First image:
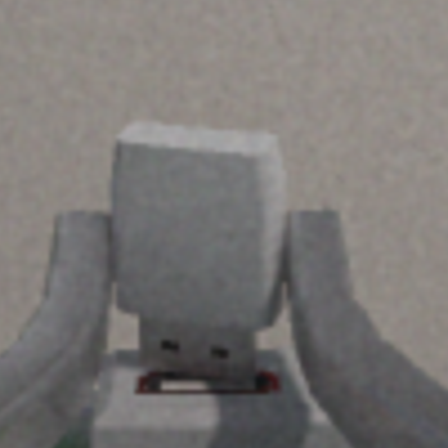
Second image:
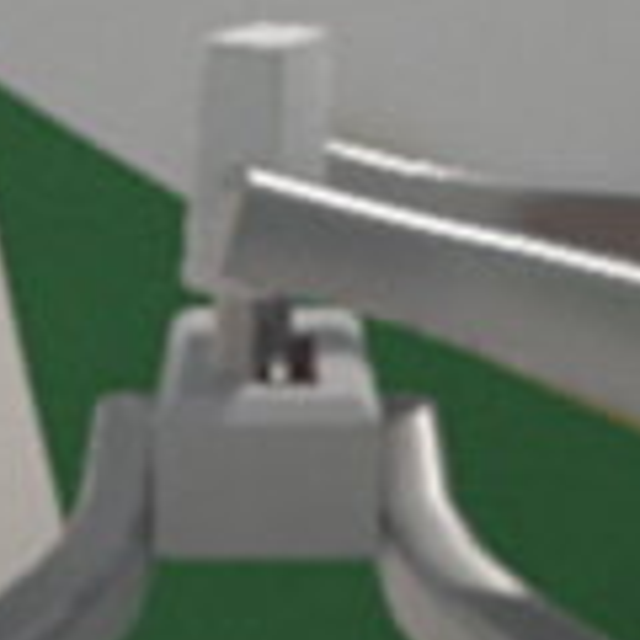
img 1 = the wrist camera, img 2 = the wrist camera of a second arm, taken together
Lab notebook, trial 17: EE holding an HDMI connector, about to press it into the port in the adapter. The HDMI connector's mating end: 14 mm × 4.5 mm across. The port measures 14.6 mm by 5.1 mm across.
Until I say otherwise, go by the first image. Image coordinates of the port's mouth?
(208, 380)
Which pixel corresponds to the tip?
(201, 368)
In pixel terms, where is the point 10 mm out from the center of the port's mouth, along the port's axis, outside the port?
(206, 312)
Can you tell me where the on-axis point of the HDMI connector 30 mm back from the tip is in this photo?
(197, 158)
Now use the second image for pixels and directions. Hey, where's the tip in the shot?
(249, 357)
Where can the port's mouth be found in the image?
(277, 358)
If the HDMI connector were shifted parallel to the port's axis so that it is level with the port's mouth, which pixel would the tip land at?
(249, 360)
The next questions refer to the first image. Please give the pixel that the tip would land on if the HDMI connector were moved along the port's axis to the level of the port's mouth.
(201, 371)
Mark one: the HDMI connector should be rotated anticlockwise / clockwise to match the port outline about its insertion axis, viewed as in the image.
anticlockwise
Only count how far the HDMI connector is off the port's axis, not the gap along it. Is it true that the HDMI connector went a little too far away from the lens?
Yes
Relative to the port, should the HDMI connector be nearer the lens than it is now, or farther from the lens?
Nearer
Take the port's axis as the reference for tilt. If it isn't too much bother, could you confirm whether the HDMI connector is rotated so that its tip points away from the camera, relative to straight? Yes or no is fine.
Yes
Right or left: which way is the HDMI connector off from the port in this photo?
It's off to the left.
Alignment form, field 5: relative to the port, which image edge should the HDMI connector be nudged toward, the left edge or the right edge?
Right edge
